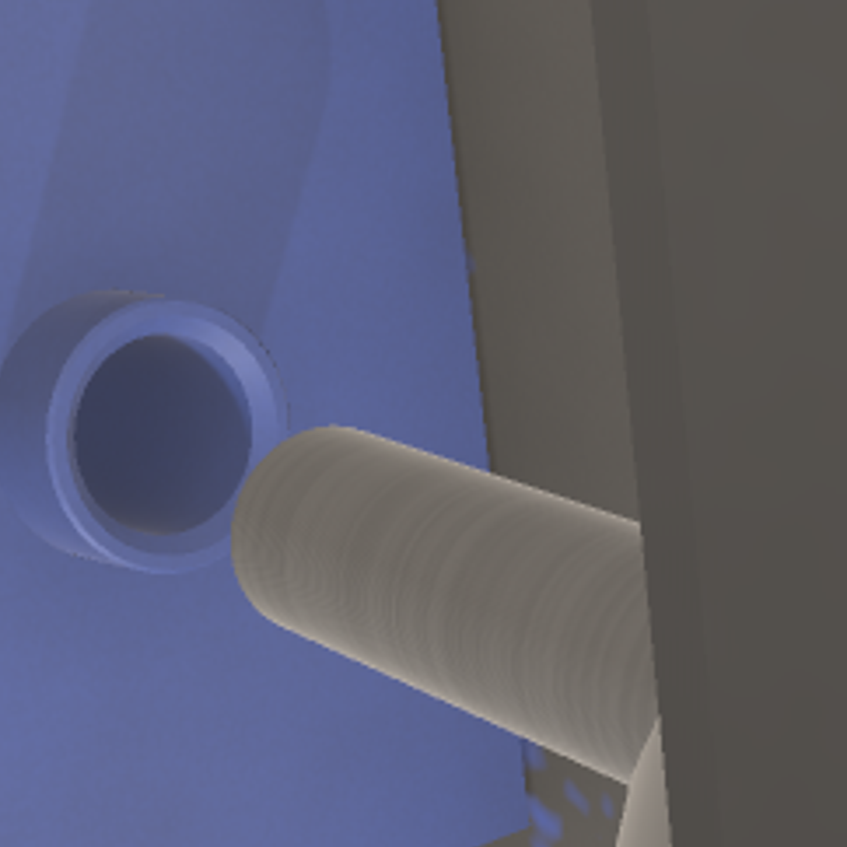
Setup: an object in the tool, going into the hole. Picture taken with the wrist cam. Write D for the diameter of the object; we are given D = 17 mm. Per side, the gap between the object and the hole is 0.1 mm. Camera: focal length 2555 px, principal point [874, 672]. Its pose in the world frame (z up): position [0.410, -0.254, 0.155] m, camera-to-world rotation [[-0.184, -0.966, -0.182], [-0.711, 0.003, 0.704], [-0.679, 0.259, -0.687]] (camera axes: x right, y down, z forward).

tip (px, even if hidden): [320, 528]
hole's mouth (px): [175, 436]
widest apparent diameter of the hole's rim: 203 px
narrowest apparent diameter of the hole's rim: 177 px
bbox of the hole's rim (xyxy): [84, 334, 262, 536]
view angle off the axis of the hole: 32°
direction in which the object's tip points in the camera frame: [-0.66, -0.24, 0.71]
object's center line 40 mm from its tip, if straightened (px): [654, 594]
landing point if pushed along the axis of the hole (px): [189, 502]
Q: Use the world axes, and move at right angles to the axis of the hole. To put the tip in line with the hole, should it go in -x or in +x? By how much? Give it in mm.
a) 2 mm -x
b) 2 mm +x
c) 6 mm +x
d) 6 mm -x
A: c
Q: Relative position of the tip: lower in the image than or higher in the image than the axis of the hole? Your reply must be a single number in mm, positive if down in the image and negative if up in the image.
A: 5
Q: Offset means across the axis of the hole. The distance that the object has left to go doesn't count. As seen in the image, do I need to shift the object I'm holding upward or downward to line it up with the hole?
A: upward
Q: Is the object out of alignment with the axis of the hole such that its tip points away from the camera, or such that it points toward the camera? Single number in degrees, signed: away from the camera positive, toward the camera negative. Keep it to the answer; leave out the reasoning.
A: 4
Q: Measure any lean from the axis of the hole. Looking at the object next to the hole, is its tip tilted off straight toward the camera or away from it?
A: Its tip is tilted off away from the camera.
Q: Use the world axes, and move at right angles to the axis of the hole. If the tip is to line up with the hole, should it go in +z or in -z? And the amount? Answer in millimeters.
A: 0 mm
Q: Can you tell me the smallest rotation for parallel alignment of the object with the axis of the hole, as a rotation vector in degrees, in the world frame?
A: [6, -1, 4]
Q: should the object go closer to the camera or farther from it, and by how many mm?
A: closer to the camera, 2 mm
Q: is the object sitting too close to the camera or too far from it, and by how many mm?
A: too far from the camera, 2 mm
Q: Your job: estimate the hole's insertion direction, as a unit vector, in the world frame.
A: [0.16, 0.99, 0.00]
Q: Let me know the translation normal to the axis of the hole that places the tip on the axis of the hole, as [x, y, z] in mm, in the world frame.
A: [5.7, -0.9, 0.4]
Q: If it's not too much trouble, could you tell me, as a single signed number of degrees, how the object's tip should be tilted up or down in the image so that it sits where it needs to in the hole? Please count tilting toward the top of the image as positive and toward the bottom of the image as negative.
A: -5°
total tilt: 7°
